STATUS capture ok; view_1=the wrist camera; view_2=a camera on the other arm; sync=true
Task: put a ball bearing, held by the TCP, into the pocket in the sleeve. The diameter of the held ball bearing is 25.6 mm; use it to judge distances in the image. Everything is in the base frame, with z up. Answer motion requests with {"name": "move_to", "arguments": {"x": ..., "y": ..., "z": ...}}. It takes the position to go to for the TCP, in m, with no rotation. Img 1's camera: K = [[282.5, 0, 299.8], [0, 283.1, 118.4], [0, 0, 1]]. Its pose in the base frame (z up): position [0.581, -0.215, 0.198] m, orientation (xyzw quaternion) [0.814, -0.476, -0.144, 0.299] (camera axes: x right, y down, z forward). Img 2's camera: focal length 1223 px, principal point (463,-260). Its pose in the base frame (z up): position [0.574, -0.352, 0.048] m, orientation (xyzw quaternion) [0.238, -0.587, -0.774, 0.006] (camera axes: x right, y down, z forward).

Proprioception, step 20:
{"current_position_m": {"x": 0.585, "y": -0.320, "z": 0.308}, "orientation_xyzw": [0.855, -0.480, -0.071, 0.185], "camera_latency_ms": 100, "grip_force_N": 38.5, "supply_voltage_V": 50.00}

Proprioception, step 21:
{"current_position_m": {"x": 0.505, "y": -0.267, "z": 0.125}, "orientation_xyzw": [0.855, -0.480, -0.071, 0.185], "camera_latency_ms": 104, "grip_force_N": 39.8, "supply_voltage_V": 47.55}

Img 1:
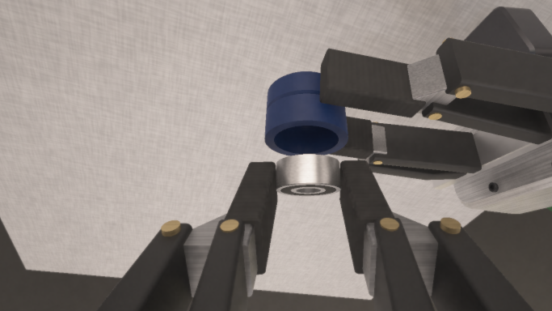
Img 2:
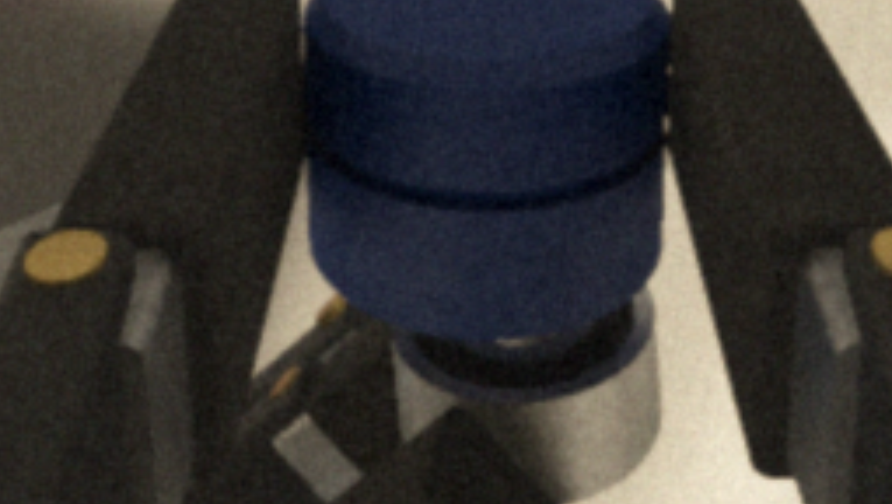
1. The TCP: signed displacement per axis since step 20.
{"x": -0.080, "y": 0.053, "z": -0.183}
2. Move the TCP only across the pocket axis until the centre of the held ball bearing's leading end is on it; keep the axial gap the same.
{"name": "move_to", "arguments": {"x": 0.508, "y": -0.265, "z": 0.126}}
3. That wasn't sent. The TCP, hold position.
{"name": "move_to", "arguments": {"x": 0.505, "y": -0.267, "z": 0.125}}
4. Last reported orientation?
[0.855, -0.480, -0.071, 0.185]
